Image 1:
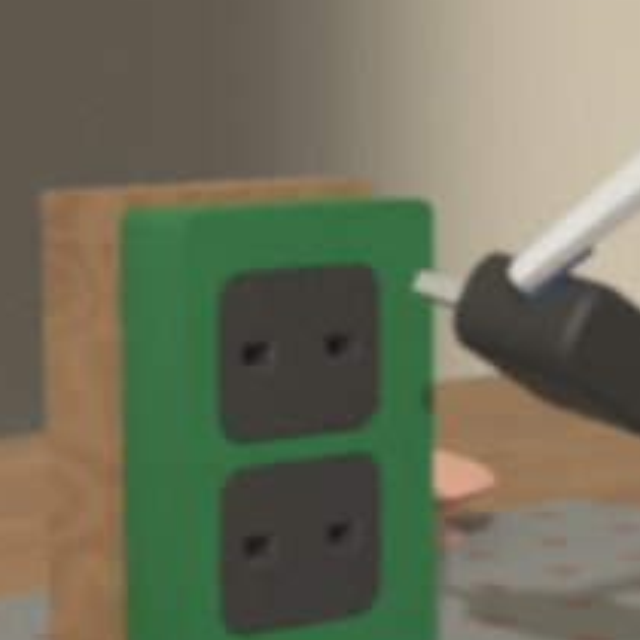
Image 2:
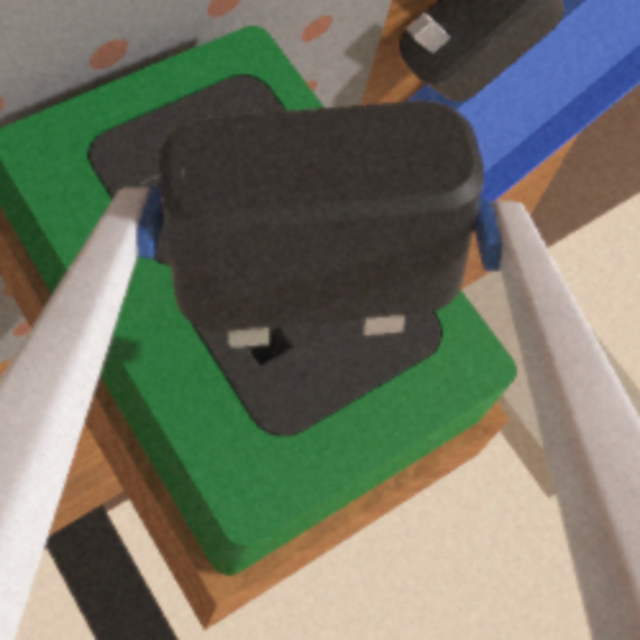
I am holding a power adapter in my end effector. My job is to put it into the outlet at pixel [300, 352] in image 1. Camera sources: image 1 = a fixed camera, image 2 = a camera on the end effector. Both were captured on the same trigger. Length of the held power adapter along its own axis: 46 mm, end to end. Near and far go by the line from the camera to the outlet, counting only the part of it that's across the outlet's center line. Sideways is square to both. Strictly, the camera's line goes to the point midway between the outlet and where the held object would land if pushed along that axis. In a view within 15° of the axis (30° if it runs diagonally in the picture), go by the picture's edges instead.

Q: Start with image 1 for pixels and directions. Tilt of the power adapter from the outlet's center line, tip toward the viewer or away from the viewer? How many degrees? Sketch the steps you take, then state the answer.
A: If it were straight, the power adapter would be seen about 43° from end-on
It's seen about 50° from end-on
Its tail end leans 50 - 43 = 7° away from the viewer, so its tip points toward the viewer
So: toward, 7°

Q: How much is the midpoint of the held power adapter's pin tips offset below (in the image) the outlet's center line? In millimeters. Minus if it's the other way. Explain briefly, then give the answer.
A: Tip at (455,306), outlet at (300,352)
Gap along the axis ≈ 30.6 mm
Pushed straight in, it lands at (352,296)
Its miss has a component of 61.0 px toward the top of the picture
Scale that way ≈ 4.89 px/mm
Offset = 61.0 / 4.89 = 12.5 mm
So: -12.5

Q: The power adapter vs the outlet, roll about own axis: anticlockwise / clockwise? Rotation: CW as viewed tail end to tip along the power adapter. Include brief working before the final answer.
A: Across its tip, its midline runs from (450,316) to (459,297)
Matched to the outlet, that would run from (453,316) to (456,297)
So it's rolled about 28° clockwise
So: clockwise

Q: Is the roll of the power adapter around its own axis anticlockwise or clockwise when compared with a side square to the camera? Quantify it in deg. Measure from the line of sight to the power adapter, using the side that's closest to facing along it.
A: clockwise, 11°

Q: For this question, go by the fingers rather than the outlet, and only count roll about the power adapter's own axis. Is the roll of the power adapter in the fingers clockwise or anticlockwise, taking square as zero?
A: anticlockwise

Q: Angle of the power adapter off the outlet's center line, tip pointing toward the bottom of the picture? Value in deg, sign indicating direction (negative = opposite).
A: -10

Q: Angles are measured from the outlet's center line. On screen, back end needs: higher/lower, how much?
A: Higher, 10°

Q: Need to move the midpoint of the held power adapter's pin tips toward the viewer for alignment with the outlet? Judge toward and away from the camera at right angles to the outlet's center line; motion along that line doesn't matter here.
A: yes

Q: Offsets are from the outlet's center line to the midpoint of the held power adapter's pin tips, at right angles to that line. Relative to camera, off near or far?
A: Far
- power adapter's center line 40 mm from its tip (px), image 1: (612,358)
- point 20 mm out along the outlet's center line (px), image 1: (365,360)
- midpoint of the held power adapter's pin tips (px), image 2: (315,330)
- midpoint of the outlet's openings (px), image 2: (316,318)
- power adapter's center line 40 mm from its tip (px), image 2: (320,182)
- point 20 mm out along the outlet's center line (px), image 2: (336,272)
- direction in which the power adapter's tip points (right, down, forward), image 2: [0.00, 0.63, 0.78]
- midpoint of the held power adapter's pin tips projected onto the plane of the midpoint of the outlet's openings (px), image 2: (285,397)
